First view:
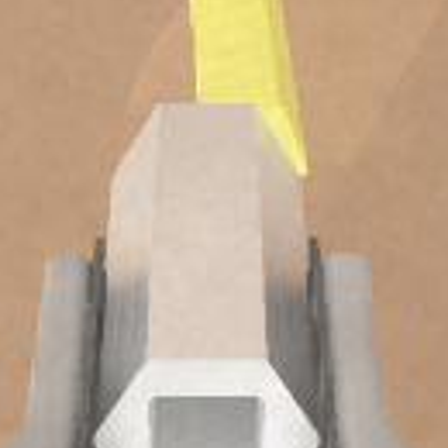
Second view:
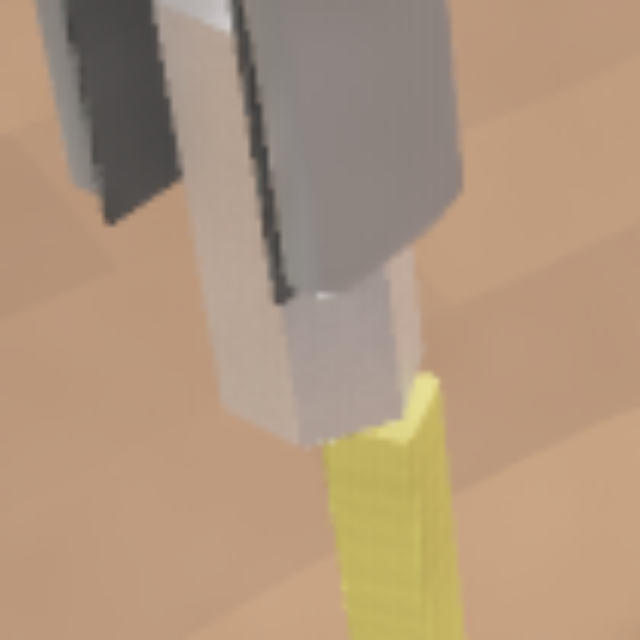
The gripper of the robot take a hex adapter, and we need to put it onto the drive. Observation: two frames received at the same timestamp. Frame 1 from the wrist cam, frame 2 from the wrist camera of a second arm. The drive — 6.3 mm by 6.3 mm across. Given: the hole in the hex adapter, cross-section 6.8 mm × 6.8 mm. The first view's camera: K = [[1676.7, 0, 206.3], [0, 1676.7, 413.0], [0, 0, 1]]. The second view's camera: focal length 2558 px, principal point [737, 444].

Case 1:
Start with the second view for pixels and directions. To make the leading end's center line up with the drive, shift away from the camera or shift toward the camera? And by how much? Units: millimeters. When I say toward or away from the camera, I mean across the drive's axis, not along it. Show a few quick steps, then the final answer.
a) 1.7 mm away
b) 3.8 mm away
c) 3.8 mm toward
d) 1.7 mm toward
The second view: leading end at [324, 383], drive at [379, 401]
The first view: leading end at [206, 173], drive at [255, 154]
Let g be the gap along the axis, d the offset away from the second view's camera, and s the offset to the right in the second view
s ≈ -3.3 mm
In the second view it looks 1.6 mm out along the axis: 0.73 g + 0.69 d + 0.01 s = 1.6
In the first view it looks 1.0 mm out along the axis: 0.55 g - 0.65 d - 0.53 s = 1.0
Solving: g = 0.6 mm, d = 1.7 mm
Answer: d

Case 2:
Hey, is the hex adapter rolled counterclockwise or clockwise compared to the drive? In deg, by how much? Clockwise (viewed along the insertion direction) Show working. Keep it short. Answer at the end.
Across its leading end, its midline runs from [262, 432] to [384, 337]
Matched to the drive, that would run from [291, 441] to [356, 329]
So it's rolled about 21° clockwise
Answer: clockwise, 21°
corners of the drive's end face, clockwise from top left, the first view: [198, 133], [281, 104], [309, 174], [229, 201]
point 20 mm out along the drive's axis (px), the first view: [275, 324]
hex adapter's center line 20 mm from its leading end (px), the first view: [206, 334]
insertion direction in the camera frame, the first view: [-0.04, -0.66, 0.75]
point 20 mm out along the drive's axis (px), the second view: [349, 159]
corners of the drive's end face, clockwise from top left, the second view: [350, 361], [441, 377], [409, 443], [315, 425]
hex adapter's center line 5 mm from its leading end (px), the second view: [316, 323]
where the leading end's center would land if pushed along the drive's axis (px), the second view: [325, 390]
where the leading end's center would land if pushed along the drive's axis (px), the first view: [206, 169]

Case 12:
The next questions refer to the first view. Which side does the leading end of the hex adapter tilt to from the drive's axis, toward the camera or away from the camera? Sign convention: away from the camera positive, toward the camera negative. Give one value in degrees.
3

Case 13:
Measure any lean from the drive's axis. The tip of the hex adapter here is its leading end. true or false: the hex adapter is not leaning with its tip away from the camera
false

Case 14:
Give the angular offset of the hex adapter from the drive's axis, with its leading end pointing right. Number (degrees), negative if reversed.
2

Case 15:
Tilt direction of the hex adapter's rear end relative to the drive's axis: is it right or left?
left
